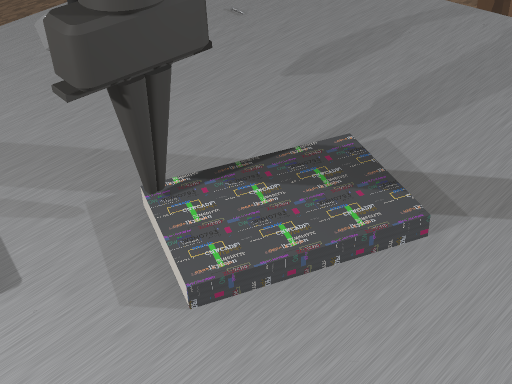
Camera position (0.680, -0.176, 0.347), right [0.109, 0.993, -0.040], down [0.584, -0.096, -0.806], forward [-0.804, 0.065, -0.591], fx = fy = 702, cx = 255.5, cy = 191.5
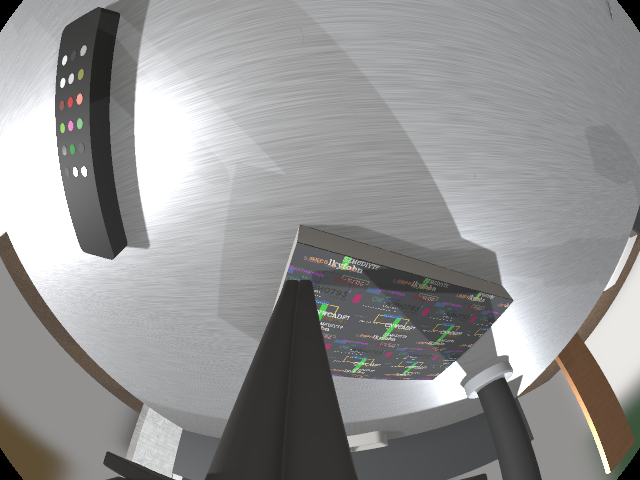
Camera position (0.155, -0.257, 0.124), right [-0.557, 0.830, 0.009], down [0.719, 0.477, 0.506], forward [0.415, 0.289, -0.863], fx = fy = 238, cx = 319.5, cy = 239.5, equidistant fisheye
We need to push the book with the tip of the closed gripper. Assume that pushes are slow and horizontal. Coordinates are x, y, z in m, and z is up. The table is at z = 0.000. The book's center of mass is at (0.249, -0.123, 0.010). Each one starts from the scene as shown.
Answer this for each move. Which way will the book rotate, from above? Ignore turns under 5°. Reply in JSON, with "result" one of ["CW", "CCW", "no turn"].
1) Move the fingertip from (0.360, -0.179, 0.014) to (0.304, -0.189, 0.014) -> {"result": "CW"}
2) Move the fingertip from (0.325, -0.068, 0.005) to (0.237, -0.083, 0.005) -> {"result": "CCW"}
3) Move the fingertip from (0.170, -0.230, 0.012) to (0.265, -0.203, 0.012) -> {"result": "CCW"}
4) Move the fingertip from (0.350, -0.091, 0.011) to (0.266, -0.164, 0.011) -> {"result": "CW"}
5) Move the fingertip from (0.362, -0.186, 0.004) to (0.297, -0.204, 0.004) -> {"result": "CW"}
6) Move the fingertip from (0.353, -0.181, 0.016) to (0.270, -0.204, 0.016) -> {"result": "CW"}
